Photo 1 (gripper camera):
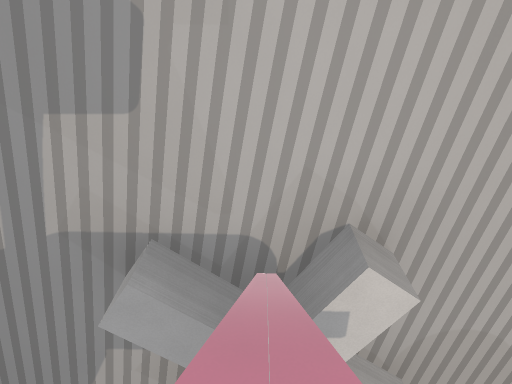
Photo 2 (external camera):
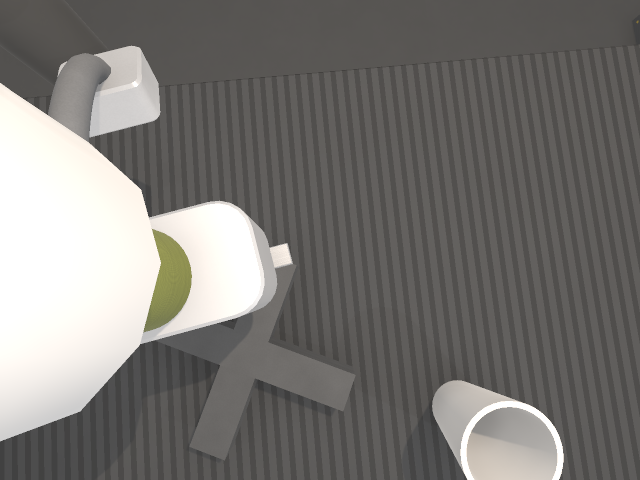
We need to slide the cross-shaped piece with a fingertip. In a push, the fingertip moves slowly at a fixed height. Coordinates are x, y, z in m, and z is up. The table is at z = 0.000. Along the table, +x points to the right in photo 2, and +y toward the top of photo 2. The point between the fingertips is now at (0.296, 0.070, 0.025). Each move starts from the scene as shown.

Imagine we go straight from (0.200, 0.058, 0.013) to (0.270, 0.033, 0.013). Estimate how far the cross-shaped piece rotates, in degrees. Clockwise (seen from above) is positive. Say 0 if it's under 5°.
0

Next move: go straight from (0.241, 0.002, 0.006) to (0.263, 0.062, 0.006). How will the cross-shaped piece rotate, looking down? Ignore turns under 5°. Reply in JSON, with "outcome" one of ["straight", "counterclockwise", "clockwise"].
{"outcome": "clockwise"}

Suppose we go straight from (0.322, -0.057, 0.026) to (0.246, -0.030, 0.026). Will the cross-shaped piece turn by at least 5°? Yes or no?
Yes

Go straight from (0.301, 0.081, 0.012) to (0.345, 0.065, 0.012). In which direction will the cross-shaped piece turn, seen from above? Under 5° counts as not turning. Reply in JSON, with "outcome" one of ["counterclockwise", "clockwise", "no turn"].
{"outcome": "clockwise"}

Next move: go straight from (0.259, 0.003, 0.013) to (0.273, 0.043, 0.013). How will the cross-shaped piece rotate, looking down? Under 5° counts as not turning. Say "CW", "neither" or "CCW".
CW
